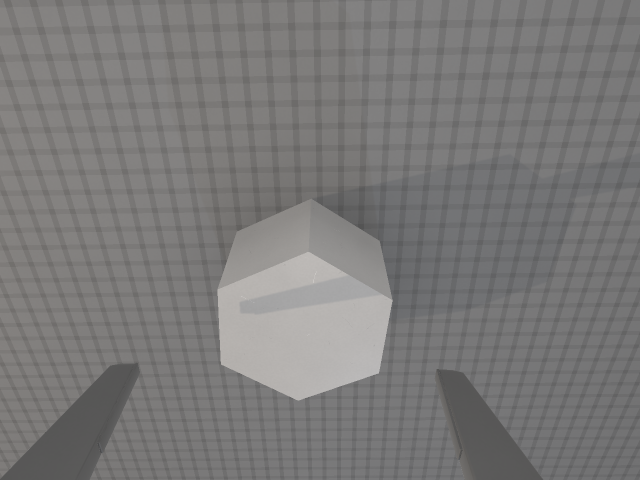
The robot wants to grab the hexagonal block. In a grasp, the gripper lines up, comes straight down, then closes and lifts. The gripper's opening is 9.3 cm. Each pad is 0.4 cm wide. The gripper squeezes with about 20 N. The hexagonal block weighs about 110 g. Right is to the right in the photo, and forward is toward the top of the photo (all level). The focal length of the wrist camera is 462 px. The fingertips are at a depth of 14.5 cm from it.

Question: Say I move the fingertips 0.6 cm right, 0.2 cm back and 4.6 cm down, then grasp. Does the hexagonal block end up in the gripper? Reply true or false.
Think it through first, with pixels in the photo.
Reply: Open fingertips: (195, 287) and (426, 292)
Their height above the table: 1.4 cm
Way in: clear.
The fingers overlap it by 2.7 cm from their tips.
Width at the pads: 5.8 cm
Once gripped, the pads press on it head-on.
Weight: about 110 g
Center of mass: (304, 299), 0.2 cm horizontally from the middle of where it's gripped
The pads can hold that.
Answer: true

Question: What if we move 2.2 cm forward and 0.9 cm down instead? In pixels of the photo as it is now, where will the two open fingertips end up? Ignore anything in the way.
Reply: (135, 291) and (438, 298)

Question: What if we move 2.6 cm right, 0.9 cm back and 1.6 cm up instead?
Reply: (213, 431) and (530, 437)

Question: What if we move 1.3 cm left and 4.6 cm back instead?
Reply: (128, 460) and (385, 464)
